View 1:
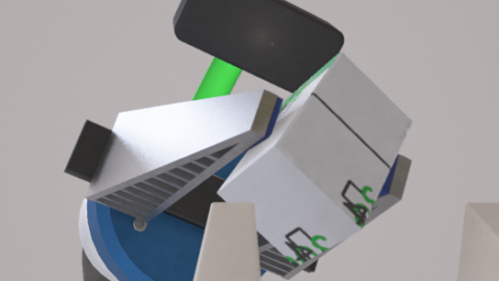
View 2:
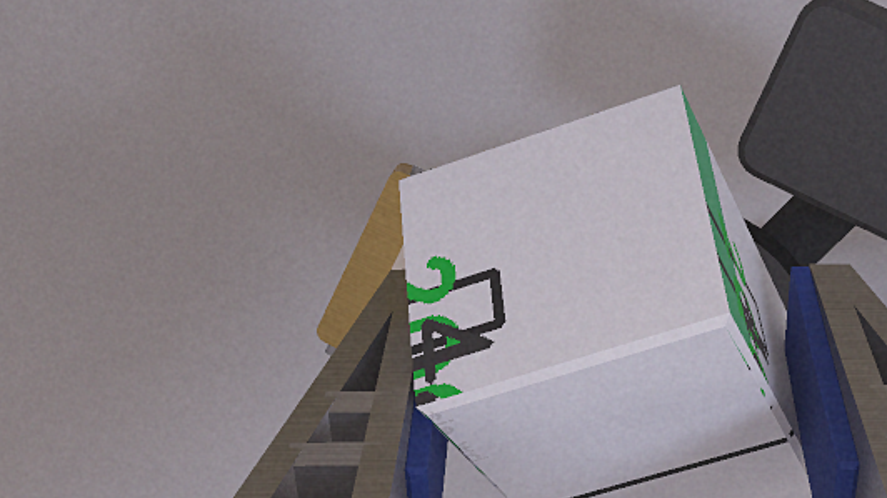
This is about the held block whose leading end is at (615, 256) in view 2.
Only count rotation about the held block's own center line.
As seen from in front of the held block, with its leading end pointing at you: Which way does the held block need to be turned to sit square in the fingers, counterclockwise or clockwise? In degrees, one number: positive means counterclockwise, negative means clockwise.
19.8
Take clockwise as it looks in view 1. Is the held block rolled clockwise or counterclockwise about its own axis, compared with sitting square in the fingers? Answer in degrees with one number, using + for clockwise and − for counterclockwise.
19.8
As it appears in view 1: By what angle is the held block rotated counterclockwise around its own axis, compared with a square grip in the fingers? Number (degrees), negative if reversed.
-19.8
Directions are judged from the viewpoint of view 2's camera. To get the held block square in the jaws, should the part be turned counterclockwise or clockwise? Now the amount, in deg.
Clockwise, 19.8°
